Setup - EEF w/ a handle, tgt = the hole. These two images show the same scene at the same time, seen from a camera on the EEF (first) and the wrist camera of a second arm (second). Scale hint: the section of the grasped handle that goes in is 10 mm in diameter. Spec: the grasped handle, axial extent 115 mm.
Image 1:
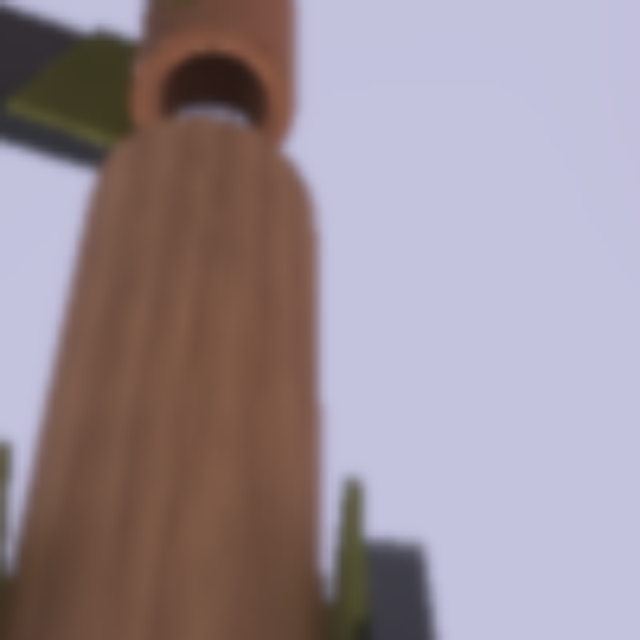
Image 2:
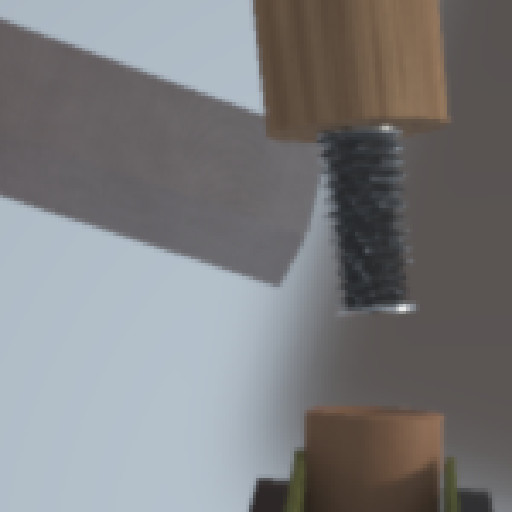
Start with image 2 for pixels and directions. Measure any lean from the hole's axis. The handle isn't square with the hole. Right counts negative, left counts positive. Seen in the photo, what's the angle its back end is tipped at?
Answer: 7°
